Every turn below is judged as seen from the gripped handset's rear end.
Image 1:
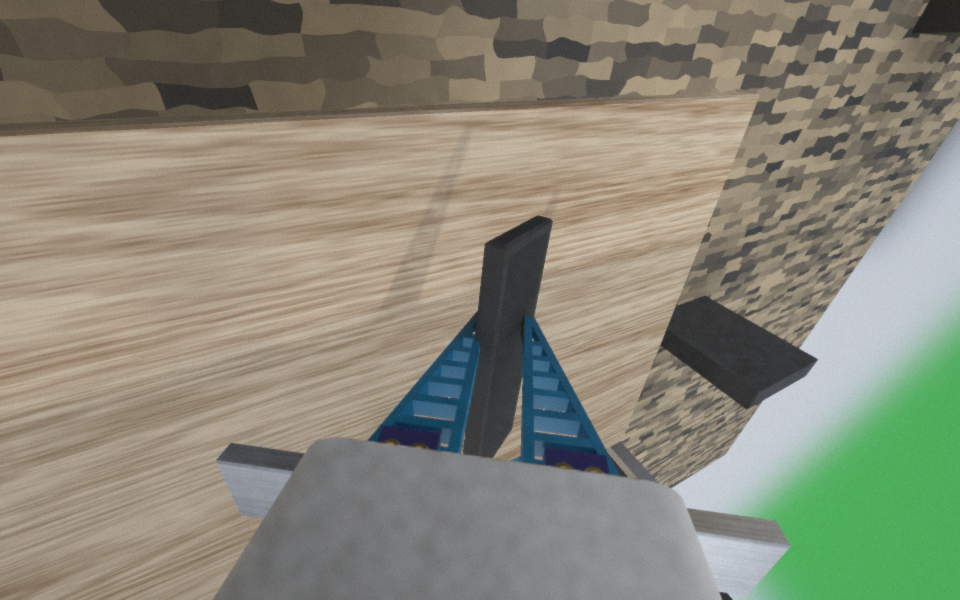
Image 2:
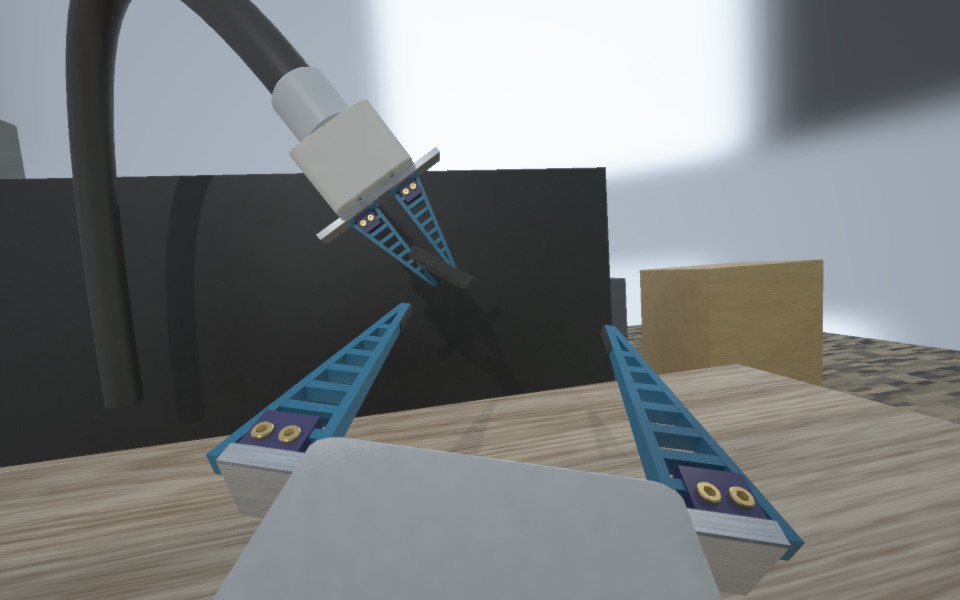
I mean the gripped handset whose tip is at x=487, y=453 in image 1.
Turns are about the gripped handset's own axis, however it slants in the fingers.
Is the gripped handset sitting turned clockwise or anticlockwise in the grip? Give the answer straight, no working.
Clockwise
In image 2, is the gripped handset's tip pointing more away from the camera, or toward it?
Toward
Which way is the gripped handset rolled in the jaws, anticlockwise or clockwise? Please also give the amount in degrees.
24° clockwise
